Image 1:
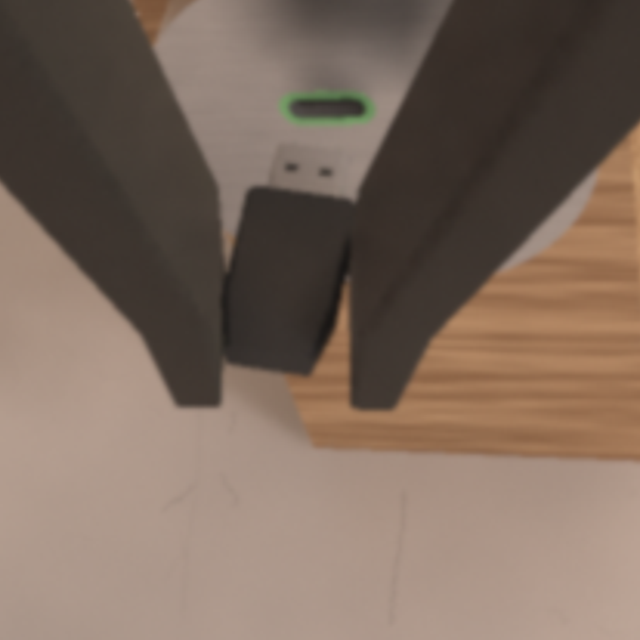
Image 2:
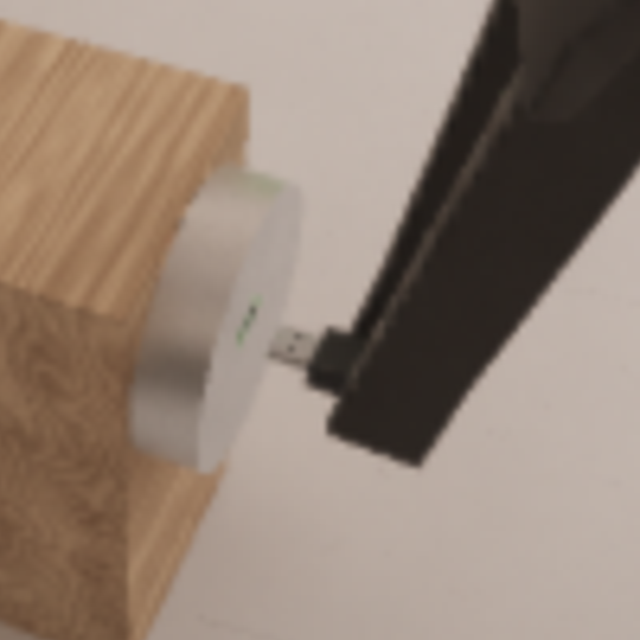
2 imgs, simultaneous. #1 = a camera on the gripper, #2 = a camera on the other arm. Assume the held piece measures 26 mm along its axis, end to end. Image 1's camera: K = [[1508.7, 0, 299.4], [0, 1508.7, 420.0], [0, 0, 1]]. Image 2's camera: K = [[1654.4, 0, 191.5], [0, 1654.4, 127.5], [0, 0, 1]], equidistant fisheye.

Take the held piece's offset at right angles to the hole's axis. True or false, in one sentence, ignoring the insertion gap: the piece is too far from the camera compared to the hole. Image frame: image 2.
True, it is too far from the camera.
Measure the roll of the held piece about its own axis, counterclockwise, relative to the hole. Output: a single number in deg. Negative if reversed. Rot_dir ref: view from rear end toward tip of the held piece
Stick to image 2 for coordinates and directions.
-14
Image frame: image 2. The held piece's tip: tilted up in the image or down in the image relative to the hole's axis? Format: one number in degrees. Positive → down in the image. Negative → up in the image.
-2
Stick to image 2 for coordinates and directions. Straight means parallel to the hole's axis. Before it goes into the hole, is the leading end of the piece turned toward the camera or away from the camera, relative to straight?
toward
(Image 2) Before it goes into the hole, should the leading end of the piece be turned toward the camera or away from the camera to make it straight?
away
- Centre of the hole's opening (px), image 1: (327, 108)
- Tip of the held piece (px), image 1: (314, 152)
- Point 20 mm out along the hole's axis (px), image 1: (291, 253)
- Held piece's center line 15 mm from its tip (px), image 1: (288, 267)
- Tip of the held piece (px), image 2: (273, 341)
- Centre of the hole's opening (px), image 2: (247, 321)
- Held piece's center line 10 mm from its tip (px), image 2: (332, 361)
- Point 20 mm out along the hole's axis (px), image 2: (366, 358)
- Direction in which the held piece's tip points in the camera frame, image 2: [-0.93, -0.30, 0.21]
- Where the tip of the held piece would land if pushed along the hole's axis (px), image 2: (245, 332)
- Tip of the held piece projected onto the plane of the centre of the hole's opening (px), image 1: (322, 119)
